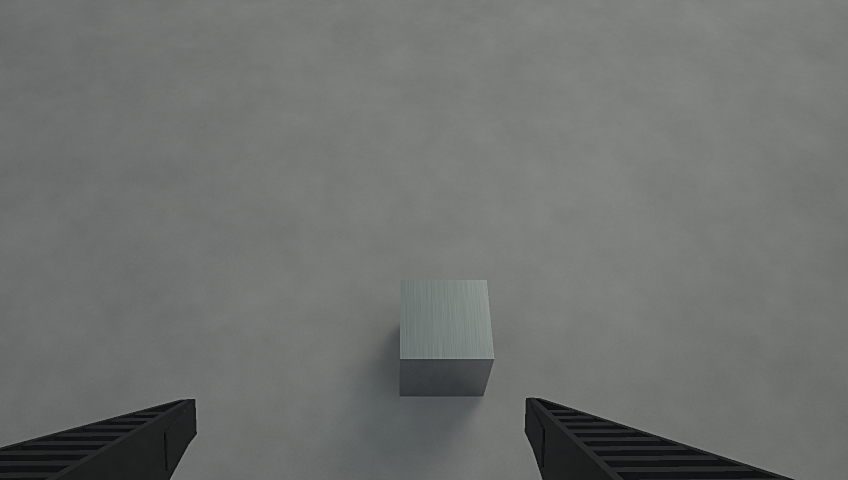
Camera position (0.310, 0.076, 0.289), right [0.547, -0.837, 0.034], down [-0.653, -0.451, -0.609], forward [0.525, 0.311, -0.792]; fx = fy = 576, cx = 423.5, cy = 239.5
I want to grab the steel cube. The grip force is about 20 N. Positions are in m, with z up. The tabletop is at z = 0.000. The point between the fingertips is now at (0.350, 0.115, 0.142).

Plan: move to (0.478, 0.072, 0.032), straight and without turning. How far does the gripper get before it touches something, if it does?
About 0.151 m

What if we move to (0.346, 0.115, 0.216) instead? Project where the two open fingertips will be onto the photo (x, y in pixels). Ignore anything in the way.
(40, 255) and (596, 258)

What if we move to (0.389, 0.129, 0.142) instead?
(259, 284) and (540, 285)
